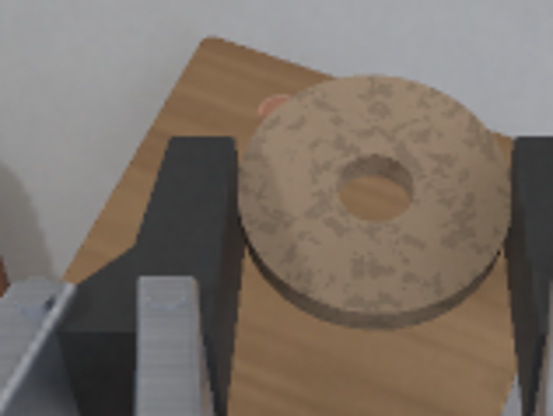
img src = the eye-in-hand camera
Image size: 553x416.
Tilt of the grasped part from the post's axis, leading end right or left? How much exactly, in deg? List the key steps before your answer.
Leading end at [373, 208]
10 mm back along its center line: [377, 171]
If it were straight, that would be at [373, 171]
The difference has a component of 4.2 px right
At about 7.6 px/mm, that's 4.2 / 7.6 = 0.6 mm
Its upper end leans asin(0.6 / 10) = 3° that way, so its leading end points left
Answer: left, 3 deg
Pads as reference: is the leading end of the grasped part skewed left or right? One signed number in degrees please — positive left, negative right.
3
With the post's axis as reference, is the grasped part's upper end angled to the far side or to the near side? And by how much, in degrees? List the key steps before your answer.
If it were straight, the grasped part would be seen about 29° from end-on
It's seen about 29° from end-on
Its upper end leans 29 - 29 = 0°
Answer: 0 deg
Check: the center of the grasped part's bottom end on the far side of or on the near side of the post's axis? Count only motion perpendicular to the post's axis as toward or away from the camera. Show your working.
Leading end at [373, 208], post at [280, 111]
Gap along the axis ≈ 1.2 mm
Pushed straight on, it lands at [373, 212]
Its miss has a component of 107.1 px to the near side
Scale that way ≈ 6.01 px/mm
Offset = 107.1 / 6.01 = 17.8 mm
Answer: near side
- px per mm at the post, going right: 6.9
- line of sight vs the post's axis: 33 deg
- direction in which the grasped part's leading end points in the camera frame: [-0.05, 0.48, 0.88]
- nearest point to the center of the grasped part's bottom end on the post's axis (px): [279, 106]
